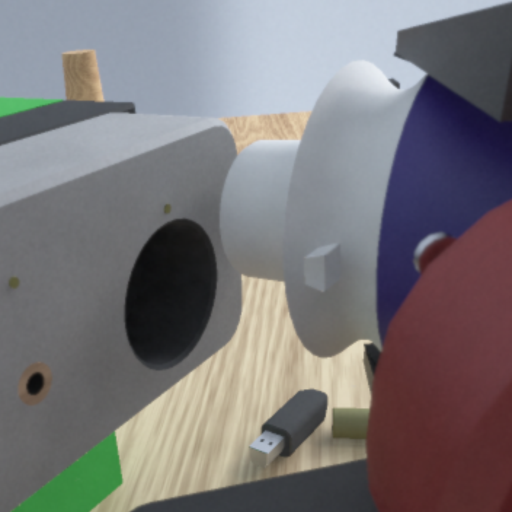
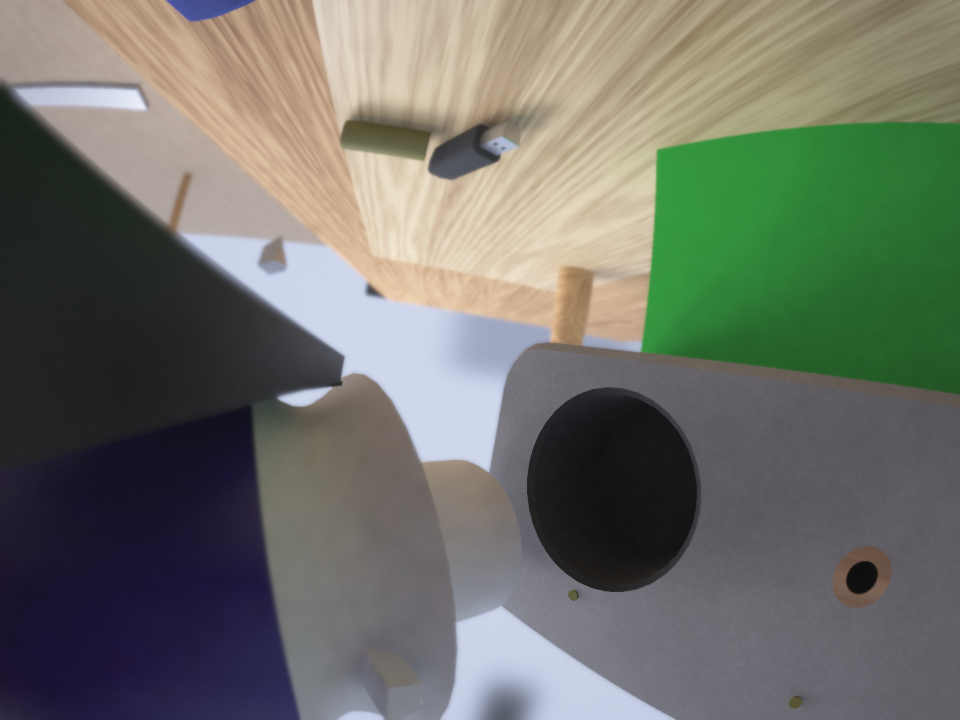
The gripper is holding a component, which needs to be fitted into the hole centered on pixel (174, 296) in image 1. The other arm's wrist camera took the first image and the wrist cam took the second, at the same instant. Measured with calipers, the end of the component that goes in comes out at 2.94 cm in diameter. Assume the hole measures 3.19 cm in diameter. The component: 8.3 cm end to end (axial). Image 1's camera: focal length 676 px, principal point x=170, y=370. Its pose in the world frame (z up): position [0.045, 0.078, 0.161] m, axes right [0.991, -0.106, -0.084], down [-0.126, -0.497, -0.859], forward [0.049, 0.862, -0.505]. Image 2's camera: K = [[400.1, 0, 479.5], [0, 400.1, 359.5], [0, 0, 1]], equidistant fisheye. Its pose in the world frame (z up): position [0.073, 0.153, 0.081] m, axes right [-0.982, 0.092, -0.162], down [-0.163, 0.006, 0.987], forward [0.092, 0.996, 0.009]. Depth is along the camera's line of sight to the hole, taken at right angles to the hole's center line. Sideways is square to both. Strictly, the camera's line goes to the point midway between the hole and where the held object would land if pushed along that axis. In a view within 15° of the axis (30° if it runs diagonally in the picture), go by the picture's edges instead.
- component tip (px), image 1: x=254, y=209
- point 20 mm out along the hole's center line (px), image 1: x=252, y=314
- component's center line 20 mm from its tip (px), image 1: x=338, y=216
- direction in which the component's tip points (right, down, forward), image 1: [-0.80, -0.20, 0.57]
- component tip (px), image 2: x=470, y=536
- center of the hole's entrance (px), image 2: x=601, y=492
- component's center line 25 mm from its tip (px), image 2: x=339, y=557
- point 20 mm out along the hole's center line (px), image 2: x=511, y=510
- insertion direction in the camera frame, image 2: [0.78, 0.12, 0.62]
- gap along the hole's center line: 9.1 mm
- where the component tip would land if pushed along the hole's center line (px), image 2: x=506, y=529
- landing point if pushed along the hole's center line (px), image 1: x=219, y=205
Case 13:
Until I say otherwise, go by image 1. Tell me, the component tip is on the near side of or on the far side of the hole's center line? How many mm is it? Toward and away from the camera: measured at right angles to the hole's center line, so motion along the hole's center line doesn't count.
11.2 mm to the far side
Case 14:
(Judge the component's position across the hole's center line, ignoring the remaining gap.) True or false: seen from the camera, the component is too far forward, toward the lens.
False
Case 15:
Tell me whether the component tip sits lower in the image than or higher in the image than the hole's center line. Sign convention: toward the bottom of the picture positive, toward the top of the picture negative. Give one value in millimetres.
-21.6
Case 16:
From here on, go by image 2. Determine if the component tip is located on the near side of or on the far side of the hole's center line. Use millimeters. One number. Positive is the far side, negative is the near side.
24.2
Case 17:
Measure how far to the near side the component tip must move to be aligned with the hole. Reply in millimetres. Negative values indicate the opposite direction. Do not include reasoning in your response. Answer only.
24.2
